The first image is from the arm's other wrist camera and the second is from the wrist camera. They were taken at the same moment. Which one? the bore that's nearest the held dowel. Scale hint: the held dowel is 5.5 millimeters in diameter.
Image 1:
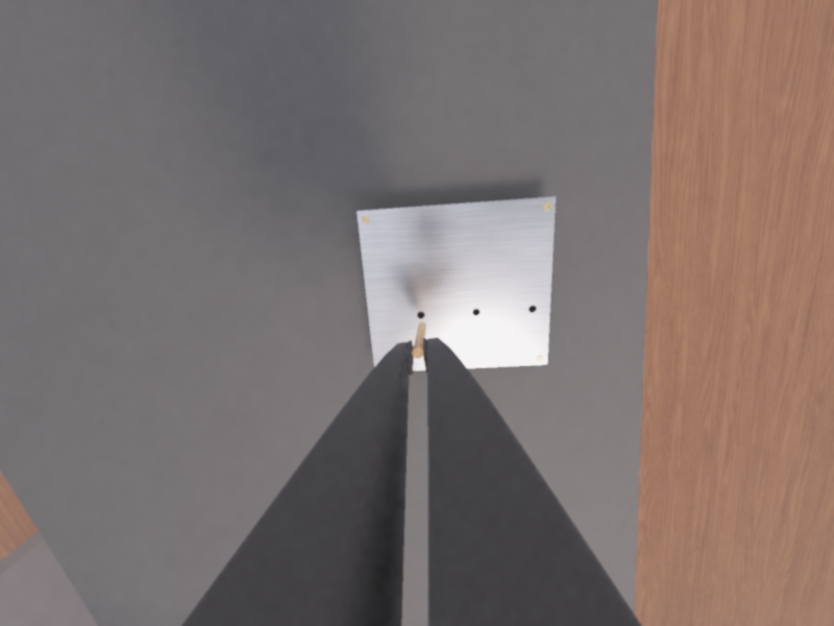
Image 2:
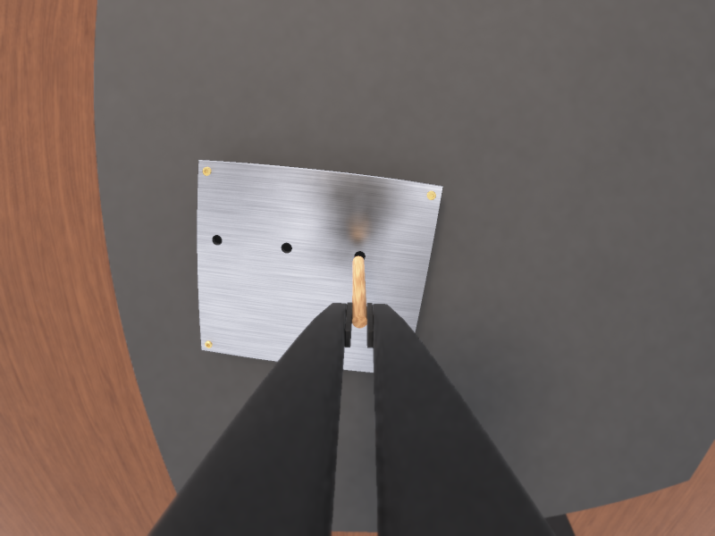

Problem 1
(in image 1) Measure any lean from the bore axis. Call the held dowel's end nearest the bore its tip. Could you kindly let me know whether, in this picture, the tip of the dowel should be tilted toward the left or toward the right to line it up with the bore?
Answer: The tip should be tilted toward the left.

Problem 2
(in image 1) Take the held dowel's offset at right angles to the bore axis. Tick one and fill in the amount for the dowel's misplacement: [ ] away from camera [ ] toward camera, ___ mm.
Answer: Away from camera, 2.6 mm

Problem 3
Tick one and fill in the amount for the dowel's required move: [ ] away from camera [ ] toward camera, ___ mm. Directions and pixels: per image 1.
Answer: Toward camera, 2.6 mm

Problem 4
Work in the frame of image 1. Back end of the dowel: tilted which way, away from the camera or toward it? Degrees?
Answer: Toward the camera, 4°

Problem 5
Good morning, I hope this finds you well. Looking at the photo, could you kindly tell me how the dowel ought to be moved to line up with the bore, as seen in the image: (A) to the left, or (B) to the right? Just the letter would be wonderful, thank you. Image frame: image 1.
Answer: A

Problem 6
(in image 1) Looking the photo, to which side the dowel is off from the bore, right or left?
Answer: Right

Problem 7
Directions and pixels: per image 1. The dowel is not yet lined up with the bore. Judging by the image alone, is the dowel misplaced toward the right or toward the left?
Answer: Toward the right
